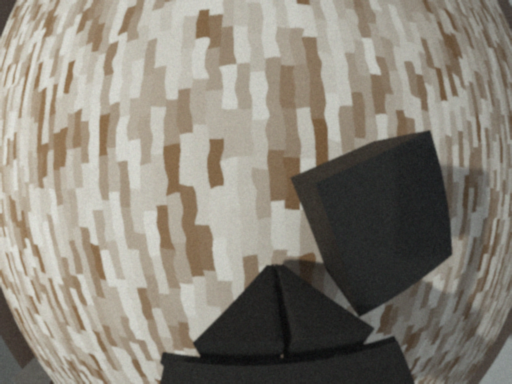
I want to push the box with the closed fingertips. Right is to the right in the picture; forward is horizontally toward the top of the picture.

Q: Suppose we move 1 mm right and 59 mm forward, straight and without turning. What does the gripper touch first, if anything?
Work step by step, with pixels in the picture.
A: Path of the gripper's tip: (274, 272) to (277, 162)
Height above the table: 10 mm to 10 mm
After 15 mm, a finger hits the box at (347, 274).
Answer: The box

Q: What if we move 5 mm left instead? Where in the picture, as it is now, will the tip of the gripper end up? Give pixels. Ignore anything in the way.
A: (265, 272)

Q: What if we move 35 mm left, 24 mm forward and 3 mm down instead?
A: (208, 227)
